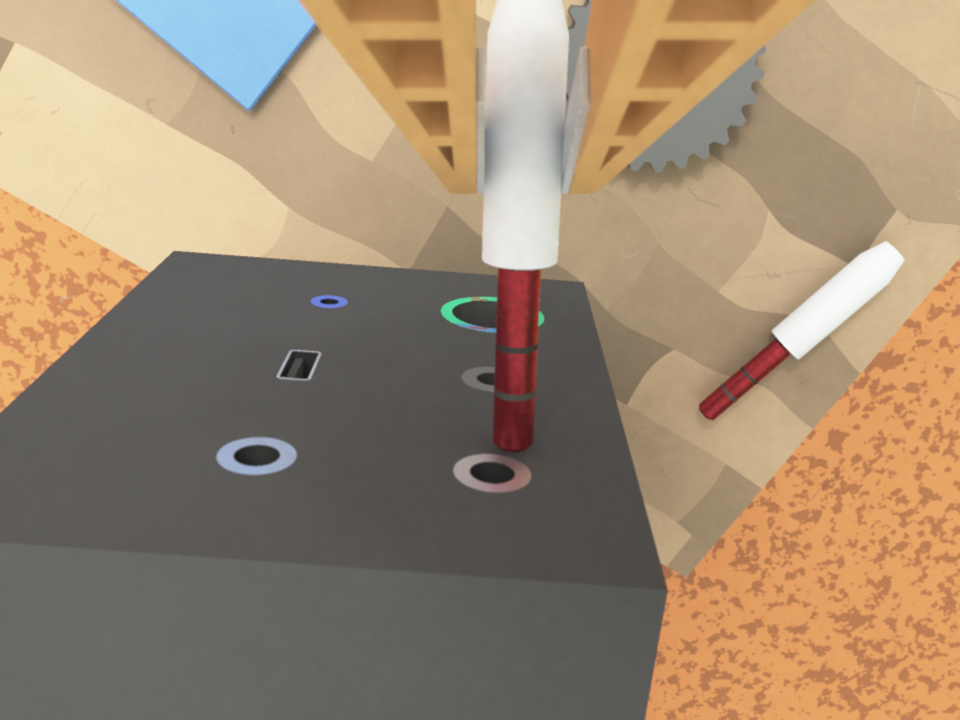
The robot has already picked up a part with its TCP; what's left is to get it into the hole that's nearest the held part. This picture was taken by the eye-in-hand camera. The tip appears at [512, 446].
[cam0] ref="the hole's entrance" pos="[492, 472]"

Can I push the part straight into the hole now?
Not yet. Tilt the part's tail end 3° right, pivoting on its tip. Move the part 3 mm left and 9 mm to the near side. Then slide it straight in.

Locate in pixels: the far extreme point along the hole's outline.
[493, 462]

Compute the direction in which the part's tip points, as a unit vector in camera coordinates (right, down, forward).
[-0.02, 0.94, 0.35]

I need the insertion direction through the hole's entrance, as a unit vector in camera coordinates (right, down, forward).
[-0.08, 0.92, 0.38]

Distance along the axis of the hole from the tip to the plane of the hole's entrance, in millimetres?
0 mm

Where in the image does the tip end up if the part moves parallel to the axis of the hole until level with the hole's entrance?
[512, 448]

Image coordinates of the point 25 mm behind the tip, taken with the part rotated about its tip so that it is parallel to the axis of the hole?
[527, 294]

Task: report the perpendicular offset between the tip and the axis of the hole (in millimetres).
9
